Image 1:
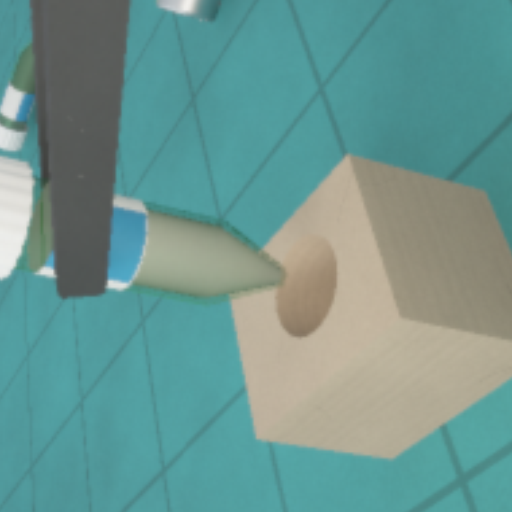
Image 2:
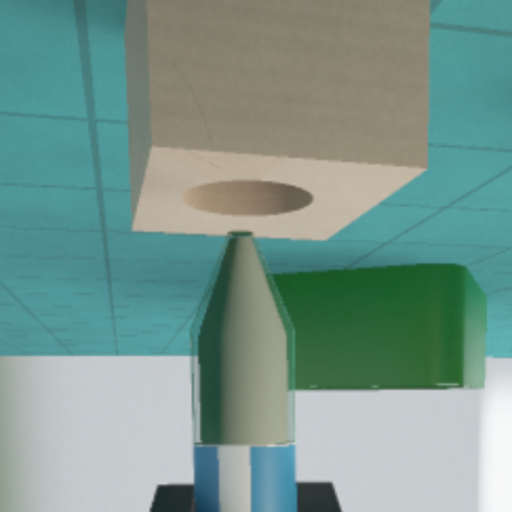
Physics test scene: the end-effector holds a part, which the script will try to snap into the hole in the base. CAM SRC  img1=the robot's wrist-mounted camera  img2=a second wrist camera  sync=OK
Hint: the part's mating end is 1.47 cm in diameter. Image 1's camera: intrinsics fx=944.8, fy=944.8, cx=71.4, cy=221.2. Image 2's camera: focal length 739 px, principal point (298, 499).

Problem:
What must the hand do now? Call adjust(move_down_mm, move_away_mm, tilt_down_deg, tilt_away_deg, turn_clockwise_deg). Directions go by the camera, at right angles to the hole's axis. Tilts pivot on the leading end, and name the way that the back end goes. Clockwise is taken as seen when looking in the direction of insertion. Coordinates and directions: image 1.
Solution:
adjust(0.6, -0.9, 0, 0, 0)

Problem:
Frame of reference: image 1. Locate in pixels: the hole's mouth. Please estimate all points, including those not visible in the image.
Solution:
(304, 285)

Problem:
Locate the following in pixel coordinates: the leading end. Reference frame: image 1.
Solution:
(280, 276)

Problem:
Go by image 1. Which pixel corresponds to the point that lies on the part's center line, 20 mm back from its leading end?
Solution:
(176, 254)

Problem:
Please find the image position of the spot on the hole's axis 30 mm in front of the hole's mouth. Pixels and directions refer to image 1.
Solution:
(148, 252)

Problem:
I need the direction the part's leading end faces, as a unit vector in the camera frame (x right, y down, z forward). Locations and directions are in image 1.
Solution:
[0.93, 0.20, 0.32]

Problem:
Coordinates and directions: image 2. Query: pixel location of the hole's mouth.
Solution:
(247, 199)

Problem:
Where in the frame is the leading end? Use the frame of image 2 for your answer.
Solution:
(240, 233)

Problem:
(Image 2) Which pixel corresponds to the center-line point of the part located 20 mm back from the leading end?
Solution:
(243, 379)

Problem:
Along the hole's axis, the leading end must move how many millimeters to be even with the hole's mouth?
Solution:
4 mm

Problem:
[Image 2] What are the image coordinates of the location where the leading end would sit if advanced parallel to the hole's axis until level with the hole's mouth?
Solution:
(239, 199)

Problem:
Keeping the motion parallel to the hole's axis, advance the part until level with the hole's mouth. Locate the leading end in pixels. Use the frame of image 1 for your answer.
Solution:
(302, 281)

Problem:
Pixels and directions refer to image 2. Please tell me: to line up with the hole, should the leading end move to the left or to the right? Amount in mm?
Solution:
1 mm right
